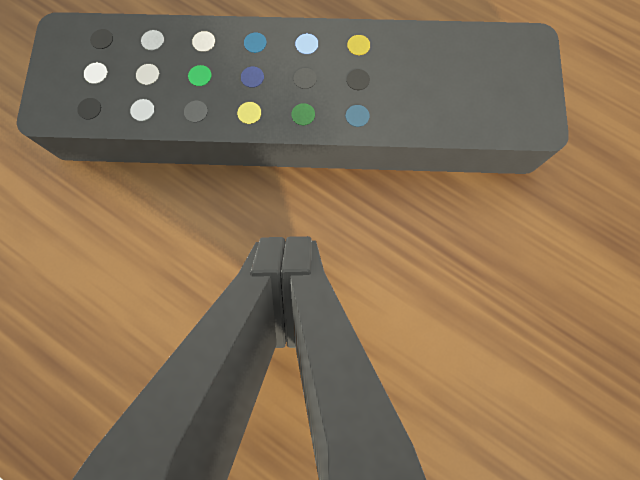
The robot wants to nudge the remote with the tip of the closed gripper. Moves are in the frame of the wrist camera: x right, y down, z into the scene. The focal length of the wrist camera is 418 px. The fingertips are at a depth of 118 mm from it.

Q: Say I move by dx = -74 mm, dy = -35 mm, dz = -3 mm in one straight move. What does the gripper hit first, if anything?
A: Nothing

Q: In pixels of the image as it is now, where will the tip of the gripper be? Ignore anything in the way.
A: [16, 145]
